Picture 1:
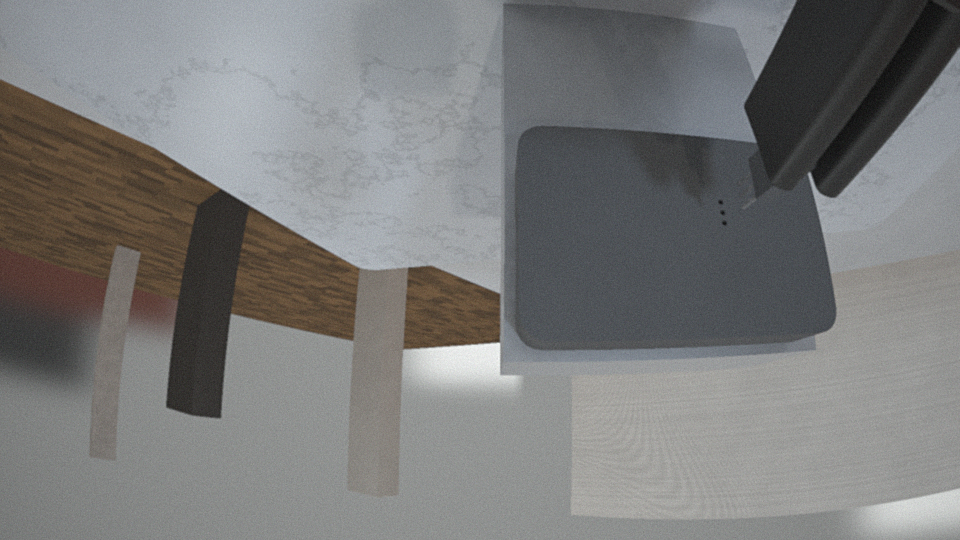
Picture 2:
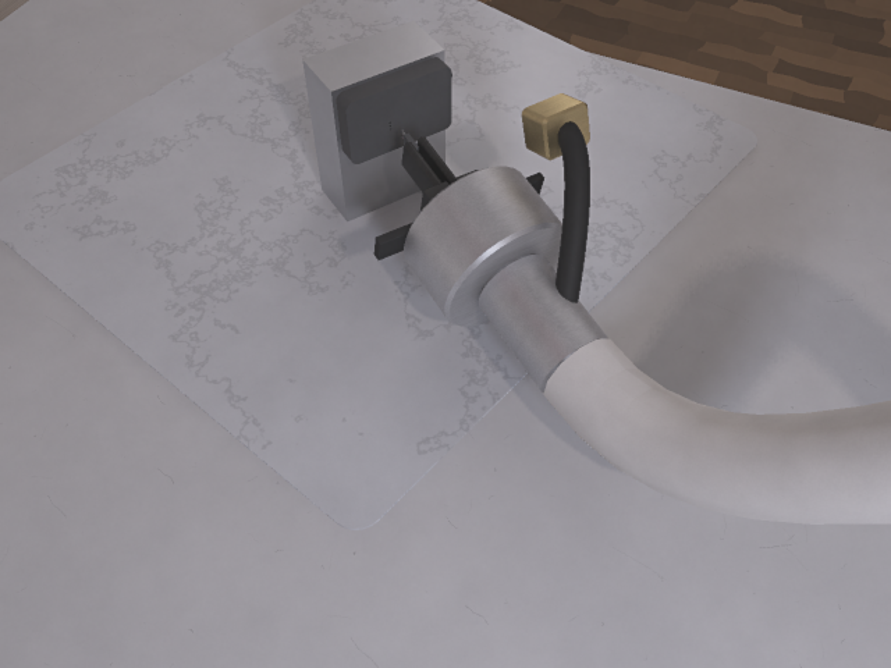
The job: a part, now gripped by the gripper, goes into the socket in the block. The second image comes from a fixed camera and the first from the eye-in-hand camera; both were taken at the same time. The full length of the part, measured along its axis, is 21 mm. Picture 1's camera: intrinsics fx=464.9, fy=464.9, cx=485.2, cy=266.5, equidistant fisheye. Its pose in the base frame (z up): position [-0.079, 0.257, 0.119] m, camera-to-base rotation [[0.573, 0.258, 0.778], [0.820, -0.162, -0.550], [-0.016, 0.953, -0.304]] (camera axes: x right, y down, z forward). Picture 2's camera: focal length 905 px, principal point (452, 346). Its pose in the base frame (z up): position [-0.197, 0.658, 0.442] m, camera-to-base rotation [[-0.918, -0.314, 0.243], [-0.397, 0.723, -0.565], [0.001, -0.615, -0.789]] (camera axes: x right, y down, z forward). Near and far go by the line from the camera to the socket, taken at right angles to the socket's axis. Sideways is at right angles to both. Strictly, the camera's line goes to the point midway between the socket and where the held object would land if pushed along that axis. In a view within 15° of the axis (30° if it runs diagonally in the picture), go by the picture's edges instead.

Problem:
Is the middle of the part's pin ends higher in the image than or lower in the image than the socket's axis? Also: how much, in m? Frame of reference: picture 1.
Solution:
0.000 m
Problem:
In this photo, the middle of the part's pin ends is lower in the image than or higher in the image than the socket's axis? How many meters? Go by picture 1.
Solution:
0.000 m
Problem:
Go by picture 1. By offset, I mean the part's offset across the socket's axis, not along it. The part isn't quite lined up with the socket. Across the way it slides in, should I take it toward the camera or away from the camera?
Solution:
away
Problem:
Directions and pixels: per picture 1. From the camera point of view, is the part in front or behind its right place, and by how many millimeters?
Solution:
In front, 2 mm
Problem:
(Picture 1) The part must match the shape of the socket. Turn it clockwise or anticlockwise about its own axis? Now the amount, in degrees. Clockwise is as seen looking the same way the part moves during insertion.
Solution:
anticlockwise, 3°
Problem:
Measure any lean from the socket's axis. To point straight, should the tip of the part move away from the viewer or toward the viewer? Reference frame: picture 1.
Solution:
away
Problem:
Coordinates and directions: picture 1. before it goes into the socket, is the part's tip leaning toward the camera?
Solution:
yes
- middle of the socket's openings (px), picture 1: (722, 212)
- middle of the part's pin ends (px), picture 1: (741, 195)
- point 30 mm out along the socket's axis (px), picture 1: (793, 141)
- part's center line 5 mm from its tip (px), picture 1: (754, 184)
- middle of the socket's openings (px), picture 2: (390, 126)
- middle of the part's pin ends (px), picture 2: (402, 133)
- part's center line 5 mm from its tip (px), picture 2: (405, 138)
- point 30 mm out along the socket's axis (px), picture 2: (414, 152)
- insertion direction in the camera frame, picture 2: [-0.53, -0.67, 0.52]
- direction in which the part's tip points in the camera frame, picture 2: [-0.44, -0.72, 0.54]
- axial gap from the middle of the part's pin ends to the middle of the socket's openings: 0.012 m
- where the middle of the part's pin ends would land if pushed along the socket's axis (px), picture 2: (392, 123)
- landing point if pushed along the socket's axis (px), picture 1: (717, 218)
